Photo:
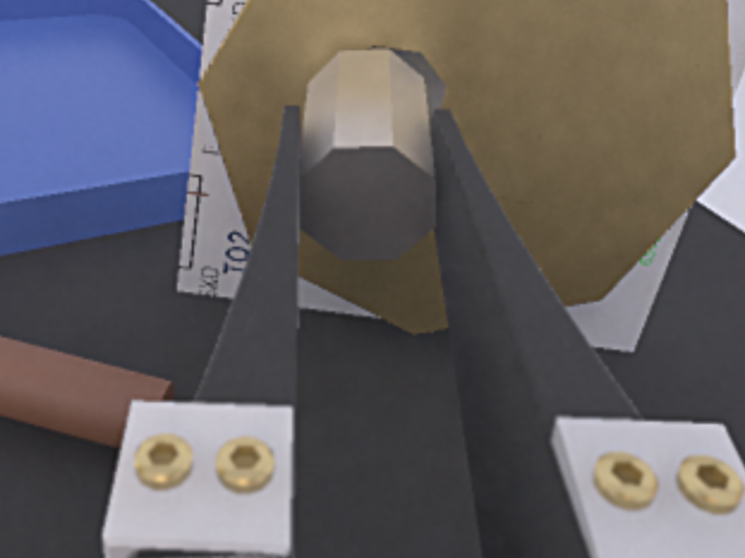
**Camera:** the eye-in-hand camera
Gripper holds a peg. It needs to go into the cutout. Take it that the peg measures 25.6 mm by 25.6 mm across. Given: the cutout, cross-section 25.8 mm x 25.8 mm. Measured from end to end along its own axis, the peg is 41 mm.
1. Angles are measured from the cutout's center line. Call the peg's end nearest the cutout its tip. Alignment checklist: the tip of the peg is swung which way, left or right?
right
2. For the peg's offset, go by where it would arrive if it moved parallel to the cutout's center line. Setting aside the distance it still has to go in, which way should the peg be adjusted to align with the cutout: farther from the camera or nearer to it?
Farther
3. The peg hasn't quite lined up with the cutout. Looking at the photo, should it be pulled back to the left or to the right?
It should be pulled back to the right.
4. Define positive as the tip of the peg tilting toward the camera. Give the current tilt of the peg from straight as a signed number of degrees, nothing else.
3
